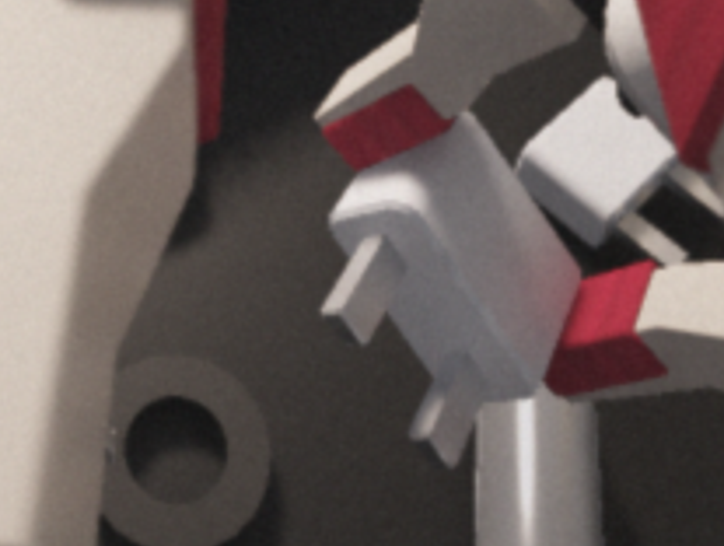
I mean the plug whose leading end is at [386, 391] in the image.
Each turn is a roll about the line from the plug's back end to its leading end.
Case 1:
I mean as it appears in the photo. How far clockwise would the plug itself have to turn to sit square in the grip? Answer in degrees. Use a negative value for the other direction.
-9
